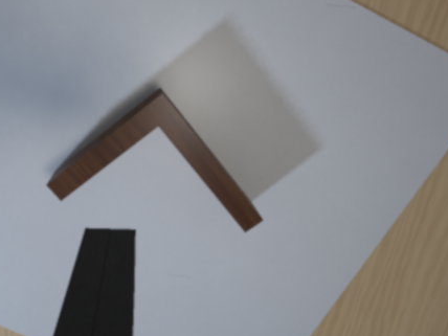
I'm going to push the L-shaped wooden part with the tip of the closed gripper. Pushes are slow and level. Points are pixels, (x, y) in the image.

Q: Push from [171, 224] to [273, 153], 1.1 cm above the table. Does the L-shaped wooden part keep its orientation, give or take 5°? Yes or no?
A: No

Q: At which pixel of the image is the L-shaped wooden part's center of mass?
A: [159, 155]
